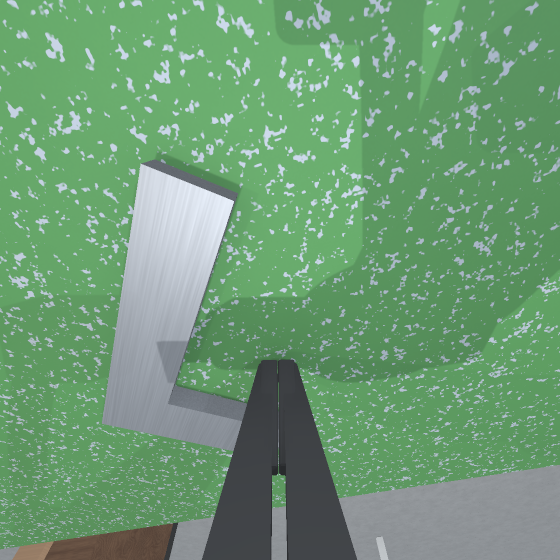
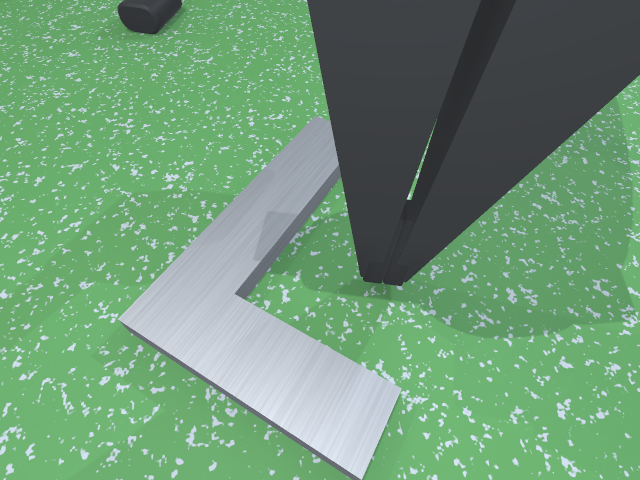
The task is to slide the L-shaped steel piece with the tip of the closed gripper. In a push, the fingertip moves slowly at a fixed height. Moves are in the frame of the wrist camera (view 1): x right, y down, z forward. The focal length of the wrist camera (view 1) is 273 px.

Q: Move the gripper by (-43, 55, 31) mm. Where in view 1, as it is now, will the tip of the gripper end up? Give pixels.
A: (204, 442)

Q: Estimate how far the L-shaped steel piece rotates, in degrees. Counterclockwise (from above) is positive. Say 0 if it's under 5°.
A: -25
